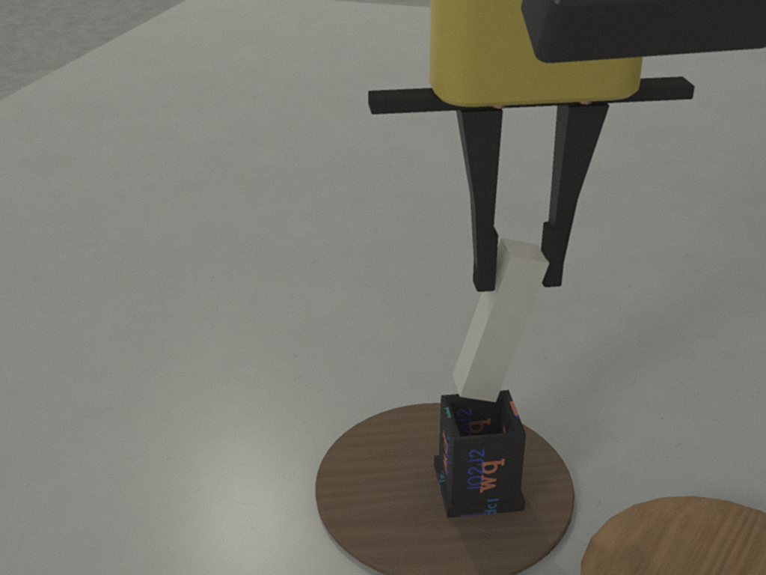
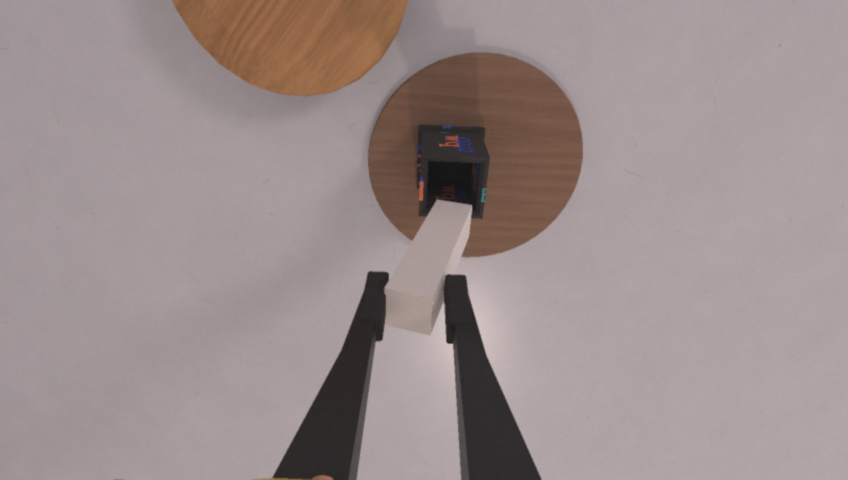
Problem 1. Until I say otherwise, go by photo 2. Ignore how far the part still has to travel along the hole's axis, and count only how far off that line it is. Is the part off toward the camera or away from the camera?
away from the camera

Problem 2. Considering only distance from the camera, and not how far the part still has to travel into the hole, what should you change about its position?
Move it closer to the camera

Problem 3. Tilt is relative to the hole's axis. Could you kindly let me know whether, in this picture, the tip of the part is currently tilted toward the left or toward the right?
The tip is tilted toward the right.

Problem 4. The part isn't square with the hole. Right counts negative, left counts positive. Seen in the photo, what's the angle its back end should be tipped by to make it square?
-16°

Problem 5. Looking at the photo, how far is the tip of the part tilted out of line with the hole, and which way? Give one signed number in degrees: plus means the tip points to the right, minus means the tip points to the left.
16°
